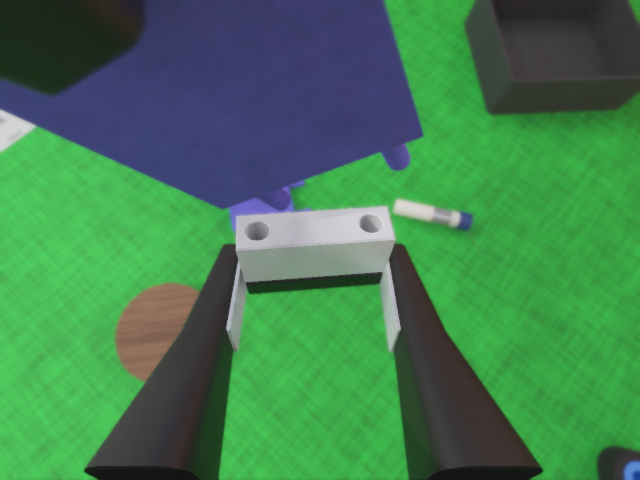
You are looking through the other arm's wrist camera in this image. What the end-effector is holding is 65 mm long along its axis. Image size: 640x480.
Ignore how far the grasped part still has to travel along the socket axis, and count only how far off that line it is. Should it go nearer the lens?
Yes
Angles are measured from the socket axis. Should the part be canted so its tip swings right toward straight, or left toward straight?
Left
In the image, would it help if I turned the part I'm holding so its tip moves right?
No
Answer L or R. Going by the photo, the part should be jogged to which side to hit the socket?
L
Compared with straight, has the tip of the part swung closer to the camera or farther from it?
farther
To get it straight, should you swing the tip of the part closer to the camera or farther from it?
closer
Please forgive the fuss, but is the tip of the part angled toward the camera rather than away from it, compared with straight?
No
